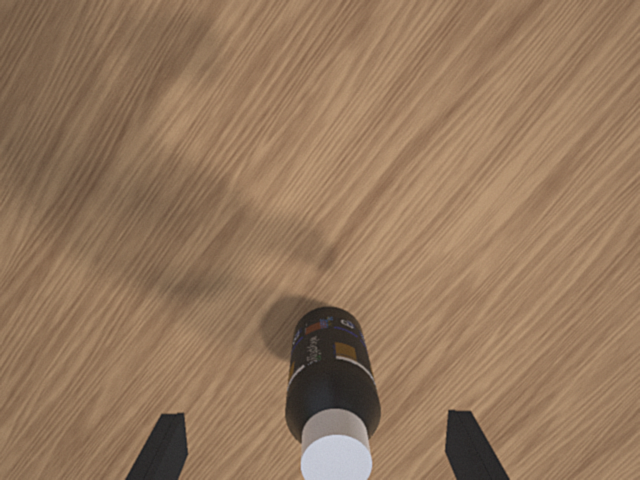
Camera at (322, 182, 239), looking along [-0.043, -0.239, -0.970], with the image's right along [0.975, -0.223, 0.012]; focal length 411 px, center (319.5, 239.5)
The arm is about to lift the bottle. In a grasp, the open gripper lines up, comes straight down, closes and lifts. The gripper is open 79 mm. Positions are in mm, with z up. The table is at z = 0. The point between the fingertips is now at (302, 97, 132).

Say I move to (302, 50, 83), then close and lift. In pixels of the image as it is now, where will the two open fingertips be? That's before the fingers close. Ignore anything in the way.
(251, 443) and (427, 441)

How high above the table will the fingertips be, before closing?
83 mm

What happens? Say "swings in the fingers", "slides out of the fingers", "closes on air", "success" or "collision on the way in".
success

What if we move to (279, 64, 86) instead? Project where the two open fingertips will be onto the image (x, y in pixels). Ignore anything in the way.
(189, 432) and (371, 430)

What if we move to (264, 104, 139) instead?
(42, 456) and (317, 453)
